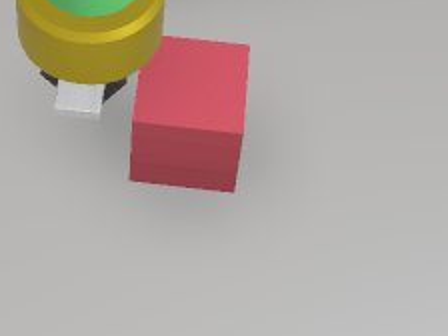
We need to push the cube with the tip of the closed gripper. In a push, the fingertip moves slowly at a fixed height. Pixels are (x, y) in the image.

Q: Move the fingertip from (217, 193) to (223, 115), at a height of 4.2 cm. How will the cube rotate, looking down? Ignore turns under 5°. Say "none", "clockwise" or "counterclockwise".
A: counterclockwise
